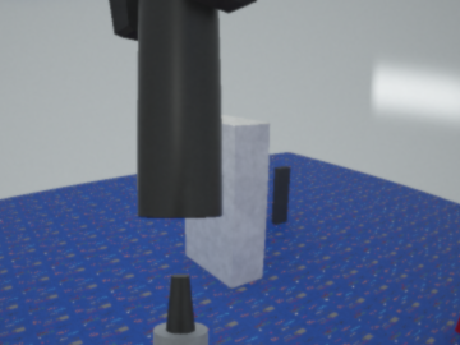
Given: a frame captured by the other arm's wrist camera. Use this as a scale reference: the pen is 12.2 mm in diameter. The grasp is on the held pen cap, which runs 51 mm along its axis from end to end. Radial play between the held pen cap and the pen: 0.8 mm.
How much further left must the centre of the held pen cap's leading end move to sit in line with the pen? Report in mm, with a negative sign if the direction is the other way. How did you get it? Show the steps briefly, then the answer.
Leading end at [180, 216], pen at [180, 275]
Gap along the axis ≈ 11.6 mm
Pushed straight on, it lands at [180, 275]
Its miss has a component of 0.0 px right
Scale that way ≈ 5.11 px/mm
Offset = 0.0 / 5.11 = 0.0 mm
Answer: 0.0

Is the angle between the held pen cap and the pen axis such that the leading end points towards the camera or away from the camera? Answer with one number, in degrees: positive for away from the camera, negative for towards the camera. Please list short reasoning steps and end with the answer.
If it were straight, the held pen cap would be seen about 87° from end-on
It's seen about 87° from end-on
Its rear end leans 87 - 87 = 0°
Answer: 0
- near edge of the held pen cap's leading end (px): [180, 218]
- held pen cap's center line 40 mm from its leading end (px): [178, 20]
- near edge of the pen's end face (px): [180, 277]
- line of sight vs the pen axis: 79°
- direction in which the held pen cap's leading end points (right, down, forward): [0.01, 1.00, 0.09]
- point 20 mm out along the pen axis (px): [179, 172]
